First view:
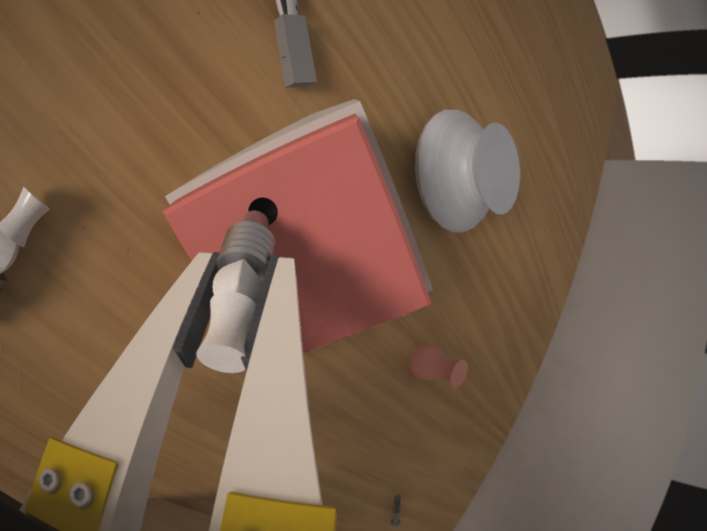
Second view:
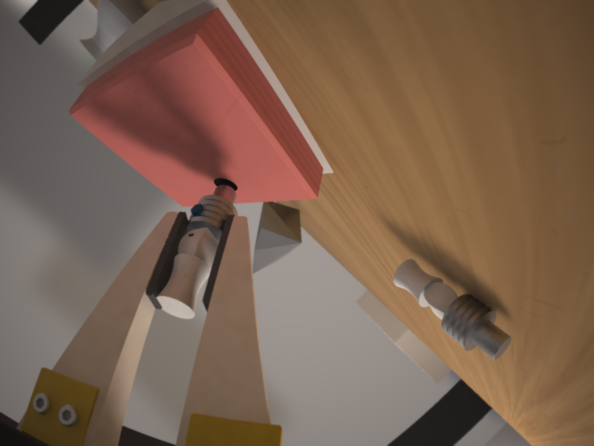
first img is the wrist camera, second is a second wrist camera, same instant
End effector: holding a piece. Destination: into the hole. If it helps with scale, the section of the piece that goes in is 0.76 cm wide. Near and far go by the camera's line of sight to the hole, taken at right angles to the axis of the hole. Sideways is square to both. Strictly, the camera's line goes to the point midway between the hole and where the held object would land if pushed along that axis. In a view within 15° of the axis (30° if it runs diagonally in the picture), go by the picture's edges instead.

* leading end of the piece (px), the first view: x=255, y=221
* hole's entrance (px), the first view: x=263, y=211
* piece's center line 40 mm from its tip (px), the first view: x=226, y=342
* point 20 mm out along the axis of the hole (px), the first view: x=251, y=238
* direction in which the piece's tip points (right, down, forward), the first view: [-0.01, -0.70, 0.72]
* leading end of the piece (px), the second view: x=225, y=193
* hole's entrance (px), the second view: x=225, y=185
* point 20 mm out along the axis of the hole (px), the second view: x=207, y=237
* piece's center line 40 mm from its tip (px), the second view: x=180, y=294
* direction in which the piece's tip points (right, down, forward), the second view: [0.17, -0.70, 0.69]
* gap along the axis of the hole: 4 mm
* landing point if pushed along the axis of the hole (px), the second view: x=229, y=183
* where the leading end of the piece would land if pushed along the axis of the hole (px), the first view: x=257, y=216
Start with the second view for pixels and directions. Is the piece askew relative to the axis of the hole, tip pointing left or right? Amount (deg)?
right, 5 degrees
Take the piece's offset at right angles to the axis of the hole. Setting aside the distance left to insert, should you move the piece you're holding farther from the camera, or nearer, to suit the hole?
Farther
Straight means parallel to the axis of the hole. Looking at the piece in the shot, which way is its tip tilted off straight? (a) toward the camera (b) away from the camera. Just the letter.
b
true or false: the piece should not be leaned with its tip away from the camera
true
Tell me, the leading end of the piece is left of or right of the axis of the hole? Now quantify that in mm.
right, 1 mm
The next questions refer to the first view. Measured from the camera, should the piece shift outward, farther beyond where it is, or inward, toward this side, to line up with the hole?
Inward
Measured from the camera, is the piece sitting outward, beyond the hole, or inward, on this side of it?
Outward
